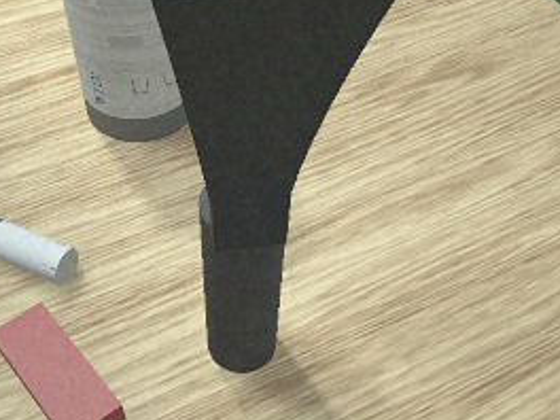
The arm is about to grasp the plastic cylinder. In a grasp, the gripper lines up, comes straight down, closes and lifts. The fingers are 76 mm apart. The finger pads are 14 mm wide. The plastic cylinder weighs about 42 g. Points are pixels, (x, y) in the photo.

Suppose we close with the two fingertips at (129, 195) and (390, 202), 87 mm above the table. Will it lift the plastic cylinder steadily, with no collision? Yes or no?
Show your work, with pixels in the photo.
Way in: clear.
Between the pads: nothing. They close 4 mm short of it.
Answer: No
